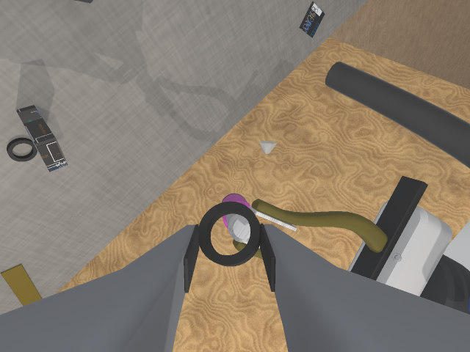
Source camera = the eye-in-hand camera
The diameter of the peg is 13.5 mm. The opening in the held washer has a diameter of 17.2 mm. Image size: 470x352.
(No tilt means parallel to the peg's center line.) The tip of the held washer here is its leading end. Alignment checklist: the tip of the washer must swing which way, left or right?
left
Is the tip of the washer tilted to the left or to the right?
The tip is tilted to the right.
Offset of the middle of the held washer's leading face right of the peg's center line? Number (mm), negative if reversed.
-6.1
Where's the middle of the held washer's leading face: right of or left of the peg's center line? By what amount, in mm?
6.1 mm left
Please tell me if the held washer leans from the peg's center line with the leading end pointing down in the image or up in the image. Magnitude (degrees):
24° down
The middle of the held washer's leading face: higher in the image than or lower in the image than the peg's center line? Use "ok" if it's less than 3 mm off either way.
ok
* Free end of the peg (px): (244, 228)
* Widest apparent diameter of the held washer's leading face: 62 px
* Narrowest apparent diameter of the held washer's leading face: 58 px
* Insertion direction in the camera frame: [-0.07, -0.04, 1.00]
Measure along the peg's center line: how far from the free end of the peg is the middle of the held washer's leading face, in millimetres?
Unclear when looking along the axis: probably 8 to 23 mm. A look from the side would settle it.
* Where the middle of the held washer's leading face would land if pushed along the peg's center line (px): (230, 228)
